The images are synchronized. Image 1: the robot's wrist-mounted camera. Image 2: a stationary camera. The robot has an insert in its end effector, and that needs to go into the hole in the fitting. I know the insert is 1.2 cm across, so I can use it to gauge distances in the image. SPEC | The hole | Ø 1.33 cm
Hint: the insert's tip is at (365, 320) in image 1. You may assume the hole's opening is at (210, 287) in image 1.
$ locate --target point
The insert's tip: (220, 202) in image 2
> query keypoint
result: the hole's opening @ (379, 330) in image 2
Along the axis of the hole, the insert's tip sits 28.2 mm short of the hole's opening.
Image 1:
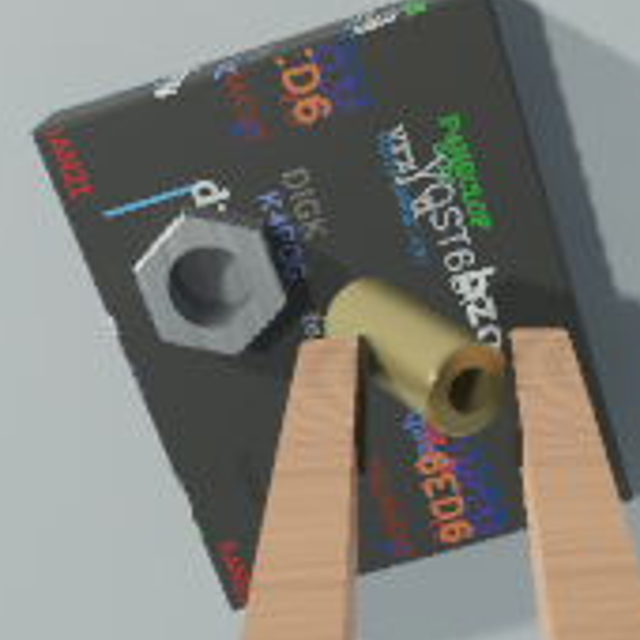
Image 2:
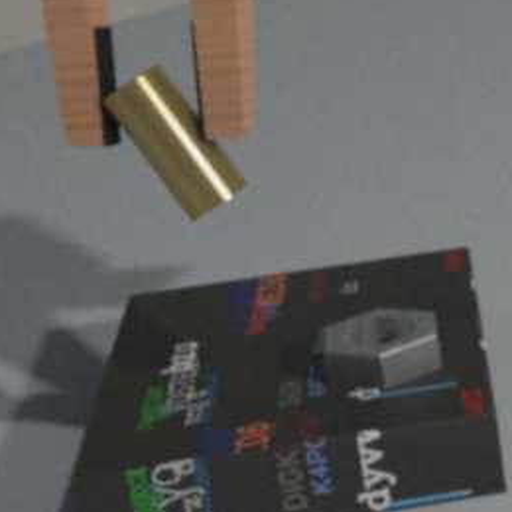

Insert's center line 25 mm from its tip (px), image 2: (137, 90)
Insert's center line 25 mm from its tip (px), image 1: (462, 385)
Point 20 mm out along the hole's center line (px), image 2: (364, 230)

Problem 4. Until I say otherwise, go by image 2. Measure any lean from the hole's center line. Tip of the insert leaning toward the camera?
Yes

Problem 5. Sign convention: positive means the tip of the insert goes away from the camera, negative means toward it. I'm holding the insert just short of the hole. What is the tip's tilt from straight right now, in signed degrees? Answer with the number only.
-13
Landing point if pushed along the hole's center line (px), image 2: (244, 345)
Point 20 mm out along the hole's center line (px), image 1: (191, 332)
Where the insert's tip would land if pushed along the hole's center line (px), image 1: (370, 259)

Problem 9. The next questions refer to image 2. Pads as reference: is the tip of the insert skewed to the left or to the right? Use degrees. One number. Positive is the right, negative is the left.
29

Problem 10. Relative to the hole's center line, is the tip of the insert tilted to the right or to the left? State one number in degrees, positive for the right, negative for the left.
26

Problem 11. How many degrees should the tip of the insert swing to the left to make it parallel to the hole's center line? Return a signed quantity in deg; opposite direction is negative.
26

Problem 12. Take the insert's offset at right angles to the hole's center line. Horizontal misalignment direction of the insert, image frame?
left

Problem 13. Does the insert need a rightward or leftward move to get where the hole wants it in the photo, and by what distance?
Rightward, 24.6 mm

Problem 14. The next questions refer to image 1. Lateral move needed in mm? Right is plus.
-22.5 mm

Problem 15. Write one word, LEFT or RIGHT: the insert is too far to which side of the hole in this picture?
RIGHT
